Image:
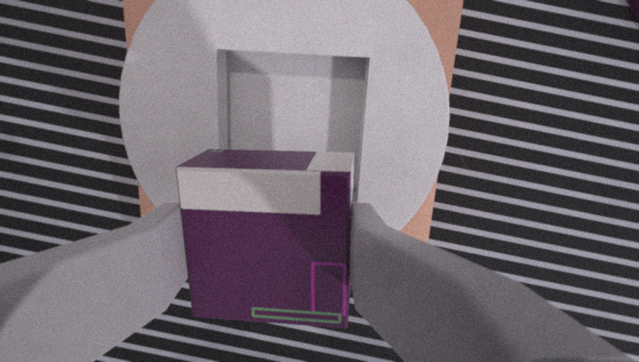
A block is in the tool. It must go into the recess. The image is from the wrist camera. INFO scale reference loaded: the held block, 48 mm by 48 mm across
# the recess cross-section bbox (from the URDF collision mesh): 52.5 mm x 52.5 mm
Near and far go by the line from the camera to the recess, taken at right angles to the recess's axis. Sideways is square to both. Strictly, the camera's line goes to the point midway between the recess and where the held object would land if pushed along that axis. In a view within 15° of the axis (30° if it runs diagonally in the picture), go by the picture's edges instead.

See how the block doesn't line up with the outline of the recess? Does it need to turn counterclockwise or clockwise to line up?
clockwise

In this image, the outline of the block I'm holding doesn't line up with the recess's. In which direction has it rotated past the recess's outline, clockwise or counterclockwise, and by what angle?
Counterclockwise, 3°.

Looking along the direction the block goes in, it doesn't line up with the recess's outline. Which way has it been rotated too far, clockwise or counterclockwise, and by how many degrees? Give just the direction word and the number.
counterclockwise 3

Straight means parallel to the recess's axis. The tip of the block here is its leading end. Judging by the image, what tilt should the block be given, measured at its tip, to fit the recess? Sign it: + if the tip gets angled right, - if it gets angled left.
-5°

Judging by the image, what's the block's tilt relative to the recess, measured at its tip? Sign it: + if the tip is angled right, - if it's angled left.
5°

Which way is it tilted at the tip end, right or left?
right

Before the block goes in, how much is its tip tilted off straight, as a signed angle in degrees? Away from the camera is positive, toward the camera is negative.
-2°

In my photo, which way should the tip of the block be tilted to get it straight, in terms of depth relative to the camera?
Away from the camera

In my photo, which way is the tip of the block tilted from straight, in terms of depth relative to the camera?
Toward the camera

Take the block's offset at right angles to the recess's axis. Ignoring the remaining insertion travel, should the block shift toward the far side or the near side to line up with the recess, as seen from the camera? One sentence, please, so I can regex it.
It should shift toward the near side.
